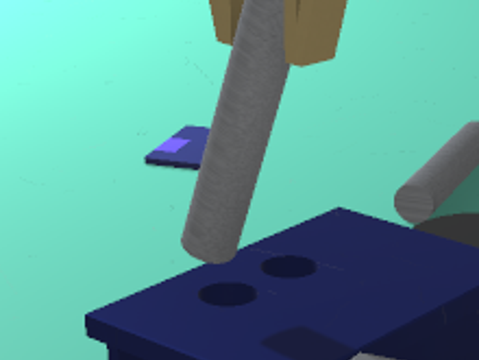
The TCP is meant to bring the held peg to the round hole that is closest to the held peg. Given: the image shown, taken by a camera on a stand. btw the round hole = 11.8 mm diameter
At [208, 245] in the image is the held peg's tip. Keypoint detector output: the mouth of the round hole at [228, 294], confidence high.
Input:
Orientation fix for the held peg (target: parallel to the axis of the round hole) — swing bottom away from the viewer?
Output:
no

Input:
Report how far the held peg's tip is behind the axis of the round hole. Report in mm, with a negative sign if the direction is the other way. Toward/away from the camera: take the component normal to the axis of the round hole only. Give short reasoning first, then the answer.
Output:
Bottom at [208, 245], round hole at [228, 294]
Gap along the axis ≈ 11.3 mm
Pushed straight in, it lands at [209, 300]
Its miss has a component of 5.8 px toward the viewer
Scale that way ≈ 2.08 px/mm
Offset = 5.8 / 2.08 = 2.8 mm
Answer: -2.8

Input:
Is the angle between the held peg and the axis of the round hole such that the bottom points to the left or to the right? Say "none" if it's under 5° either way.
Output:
left

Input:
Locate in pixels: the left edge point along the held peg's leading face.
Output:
[180, 240]

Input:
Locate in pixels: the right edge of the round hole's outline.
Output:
[258, 293]

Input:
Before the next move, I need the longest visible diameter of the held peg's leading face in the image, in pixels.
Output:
57 px

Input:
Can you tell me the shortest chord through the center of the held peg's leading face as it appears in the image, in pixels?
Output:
34 px

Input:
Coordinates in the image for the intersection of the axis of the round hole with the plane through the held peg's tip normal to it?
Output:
[227, 239]
